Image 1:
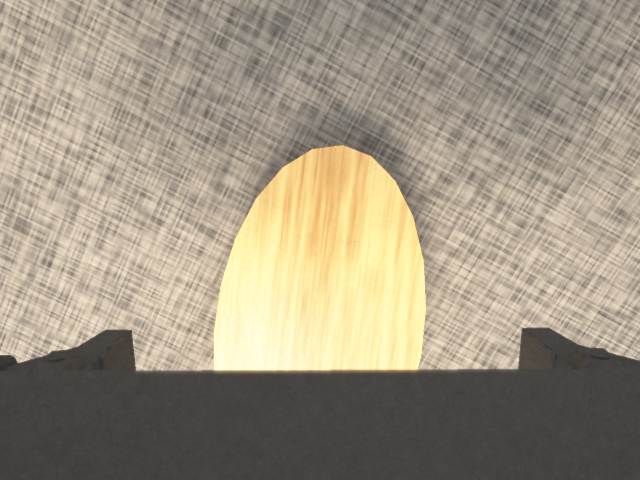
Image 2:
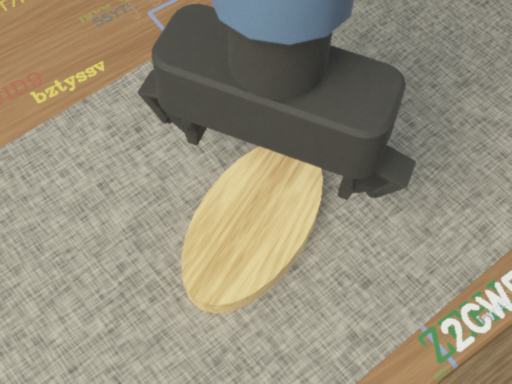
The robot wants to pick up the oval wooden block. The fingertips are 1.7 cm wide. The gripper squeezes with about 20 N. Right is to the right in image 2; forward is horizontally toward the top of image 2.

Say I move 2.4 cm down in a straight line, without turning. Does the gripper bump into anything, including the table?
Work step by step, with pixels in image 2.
Path of the gripper's tip: (270, 160) to (269, 180)
Height above the table: 6.2 cm to 3.8 cm
Nothing is in the way.
Answer: No
